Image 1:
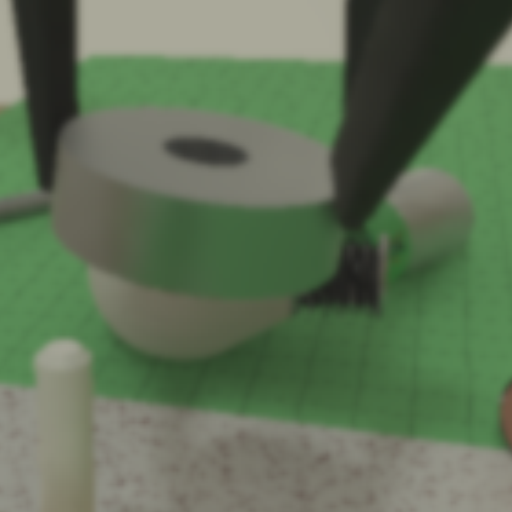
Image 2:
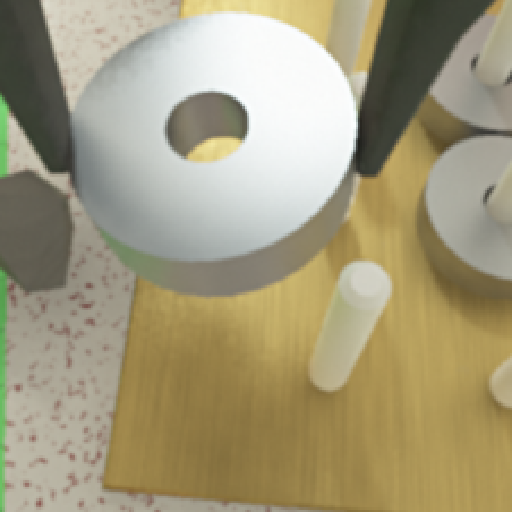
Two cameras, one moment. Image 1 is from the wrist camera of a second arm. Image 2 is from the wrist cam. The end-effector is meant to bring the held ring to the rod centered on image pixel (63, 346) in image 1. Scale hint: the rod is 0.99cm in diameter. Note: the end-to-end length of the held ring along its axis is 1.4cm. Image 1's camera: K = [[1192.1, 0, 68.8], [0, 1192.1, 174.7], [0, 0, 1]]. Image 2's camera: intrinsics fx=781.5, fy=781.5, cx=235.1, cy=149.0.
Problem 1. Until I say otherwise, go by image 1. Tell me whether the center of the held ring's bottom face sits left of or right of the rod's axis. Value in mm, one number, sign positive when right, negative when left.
21.3

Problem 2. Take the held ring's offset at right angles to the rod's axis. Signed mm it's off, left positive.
-21.3 mm

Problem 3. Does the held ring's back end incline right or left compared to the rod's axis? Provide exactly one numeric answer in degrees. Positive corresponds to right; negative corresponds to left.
8

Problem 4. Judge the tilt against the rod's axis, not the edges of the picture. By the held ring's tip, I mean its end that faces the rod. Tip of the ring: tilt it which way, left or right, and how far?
8° to the right

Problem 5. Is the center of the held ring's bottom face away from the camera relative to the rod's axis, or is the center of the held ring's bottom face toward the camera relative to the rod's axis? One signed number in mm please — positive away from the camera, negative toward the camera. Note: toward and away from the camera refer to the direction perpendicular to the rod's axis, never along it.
-19.3

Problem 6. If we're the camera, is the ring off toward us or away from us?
toward us

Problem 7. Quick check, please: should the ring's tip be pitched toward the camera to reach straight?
Yes
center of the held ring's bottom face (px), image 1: [192, 237]
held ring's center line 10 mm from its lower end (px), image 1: [202, 176]
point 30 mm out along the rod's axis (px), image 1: [58, 181]
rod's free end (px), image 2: [366, 281]
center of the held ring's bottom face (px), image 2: [221, 171]
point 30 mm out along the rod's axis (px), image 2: [397, 208]
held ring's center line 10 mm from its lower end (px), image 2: [211, 139]
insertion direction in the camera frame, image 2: [-0.02, 0.52, 0.85]
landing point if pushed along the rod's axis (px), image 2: [220, 239]
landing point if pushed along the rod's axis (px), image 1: [192, 395]
